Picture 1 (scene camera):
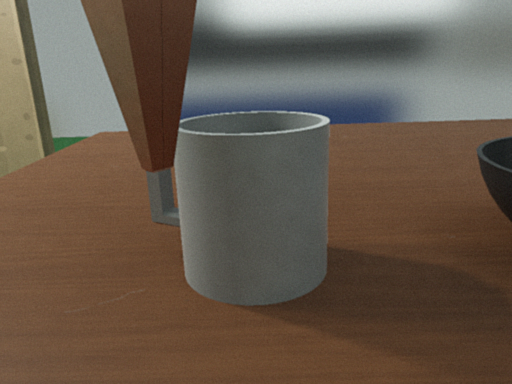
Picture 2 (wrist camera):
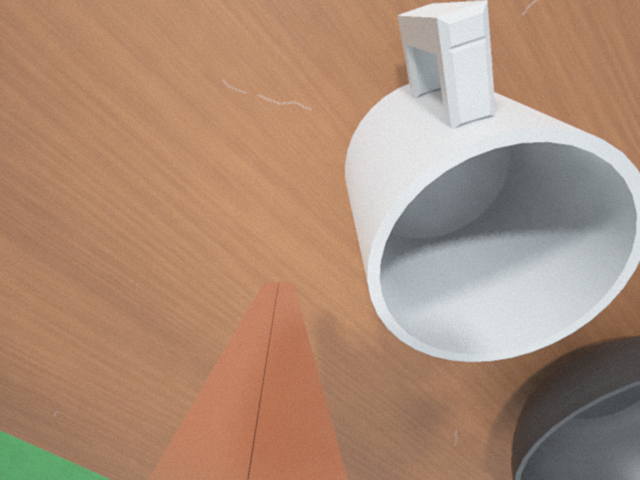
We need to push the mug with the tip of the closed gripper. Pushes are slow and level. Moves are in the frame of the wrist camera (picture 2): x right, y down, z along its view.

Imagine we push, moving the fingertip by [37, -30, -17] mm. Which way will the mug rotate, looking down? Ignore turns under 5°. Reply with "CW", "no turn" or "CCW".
CW

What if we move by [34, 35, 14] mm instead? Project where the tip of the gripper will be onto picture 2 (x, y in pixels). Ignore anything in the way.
[375, 381]

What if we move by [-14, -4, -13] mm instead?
[228, 282]
